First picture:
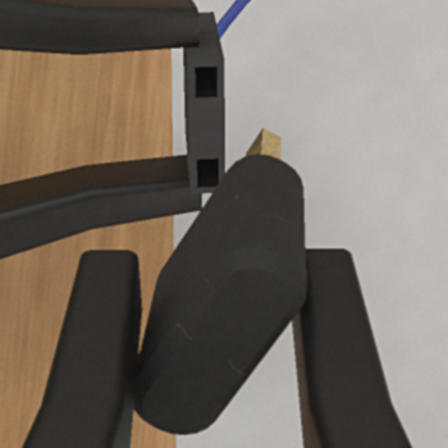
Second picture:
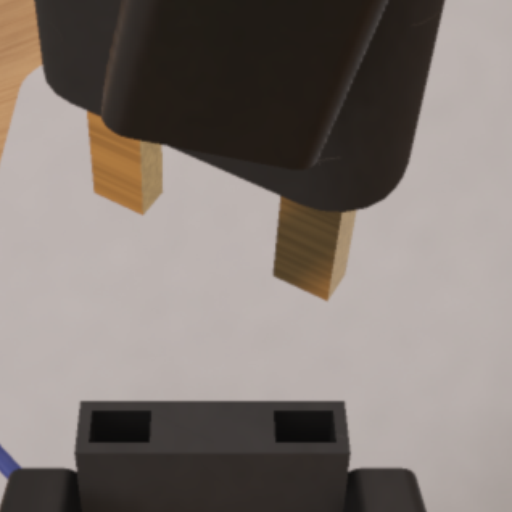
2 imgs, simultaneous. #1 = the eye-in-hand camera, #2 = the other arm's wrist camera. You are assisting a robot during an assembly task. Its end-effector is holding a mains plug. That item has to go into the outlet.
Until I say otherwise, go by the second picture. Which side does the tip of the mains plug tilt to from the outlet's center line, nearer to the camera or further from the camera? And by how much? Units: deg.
further, 8°
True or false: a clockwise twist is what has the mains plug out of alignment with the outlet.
True
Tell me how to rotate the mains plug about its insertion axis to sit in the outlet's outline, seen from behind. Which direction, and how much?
Counterclockwise, 30 degrees
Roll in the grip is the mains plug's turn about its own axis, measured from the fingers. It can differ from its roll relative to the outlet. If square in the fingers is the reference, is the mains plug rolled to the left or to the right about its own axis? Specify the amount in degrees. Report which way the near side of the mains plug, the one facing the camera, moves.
left, 30°
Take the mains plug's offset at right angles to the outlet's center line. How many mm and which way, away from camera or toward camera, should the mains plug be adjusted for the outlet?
3.7 mm toward the camera.
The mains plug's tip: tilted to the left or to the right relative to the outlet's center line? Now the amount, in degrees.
left, 1°
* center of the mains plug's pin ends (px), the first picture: (234, 187)
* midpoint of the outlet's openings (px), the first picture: (207, 128)
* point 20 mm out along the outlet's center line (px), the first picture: (213, 169)
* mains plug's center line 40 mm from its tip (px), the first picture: (218, 317)
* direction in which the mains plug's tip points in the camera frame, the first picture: [0.06, -0.37, 0.93]
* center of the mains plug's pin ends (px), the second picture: (216, 235)
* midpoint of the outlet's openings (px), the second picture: (212, 426)
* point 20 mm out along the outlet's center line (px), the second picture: (212, 307)
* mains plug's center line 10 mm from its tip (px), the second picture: (218, 170)
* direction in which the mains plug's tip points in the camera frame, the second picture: [-0.02, 0.63, 0.78]
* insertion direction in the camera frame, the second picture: [0.00, 0.74, 0.68]
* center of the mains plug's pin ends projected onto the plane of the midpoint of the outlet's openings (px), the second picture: (215, 402)
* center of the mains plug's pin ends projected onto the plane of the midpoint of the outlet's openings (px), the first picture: (223, 129)
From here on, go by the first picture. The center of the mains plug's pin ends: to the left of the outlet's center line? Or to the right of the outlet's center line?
right
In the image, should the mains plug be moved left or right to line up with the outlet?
Left
